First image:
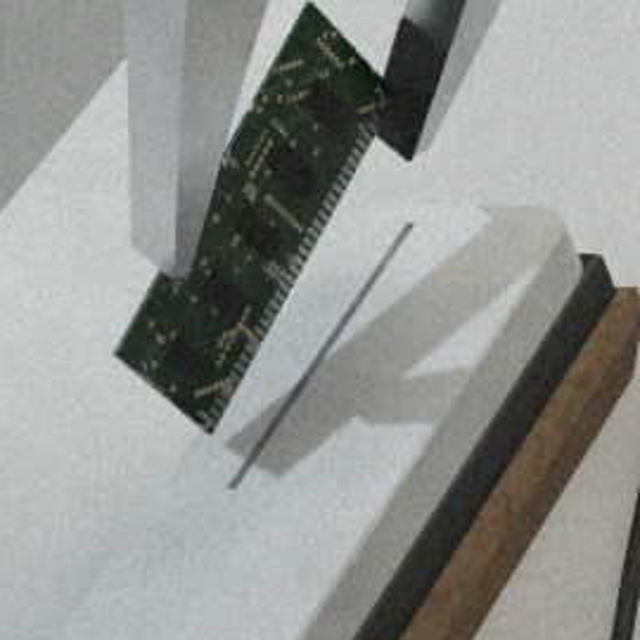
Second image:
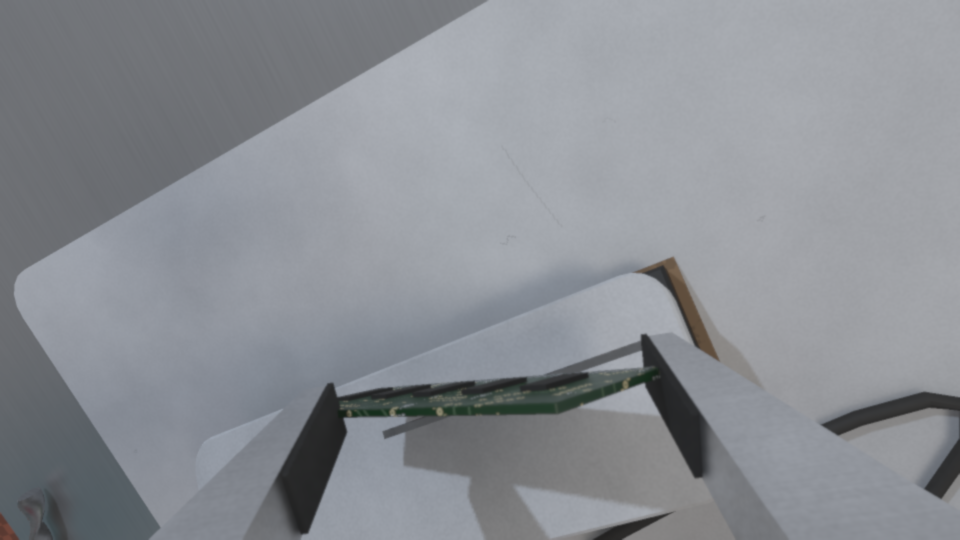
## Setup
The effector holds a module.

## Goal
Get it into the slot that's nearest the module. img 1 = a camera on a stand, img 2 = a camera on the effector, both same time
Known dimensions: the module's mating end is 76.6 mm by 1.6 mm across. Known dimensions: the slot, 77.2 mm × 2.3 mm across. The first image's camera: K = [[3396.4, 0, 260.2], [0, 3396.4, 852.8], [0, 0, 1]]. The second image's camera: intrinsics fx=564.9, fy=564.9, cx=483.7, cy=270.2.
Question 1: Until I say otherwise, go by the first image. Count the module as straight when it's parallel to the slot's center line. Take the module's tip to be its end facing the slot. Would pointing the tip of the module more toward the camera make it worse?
No

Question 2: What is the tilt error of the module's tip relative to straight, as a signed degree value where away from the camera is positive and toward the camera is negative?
+15°

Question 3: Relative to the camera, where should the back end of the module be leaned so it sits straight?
Away from the camera

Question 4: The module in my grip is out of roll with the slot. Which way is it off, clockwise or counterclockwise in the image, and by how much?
Clockwise, by 13°.

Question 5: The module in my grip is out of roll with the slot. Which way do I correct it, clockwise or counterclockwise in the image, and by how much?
Counterclockwise, by 13°.

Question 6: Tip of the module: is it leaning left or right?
Right.

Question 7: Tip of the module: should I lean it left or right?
Left.

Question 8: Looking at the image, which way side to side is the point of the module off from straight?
Right

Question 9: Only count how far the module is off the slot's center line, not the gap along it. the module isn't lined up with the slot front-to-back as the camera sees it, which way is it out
back, away from the camera

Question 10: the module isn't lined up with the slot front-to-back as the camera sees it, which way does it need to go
forward, toward the camera

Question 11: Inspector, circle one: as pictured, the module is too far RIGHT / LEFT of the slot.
Right
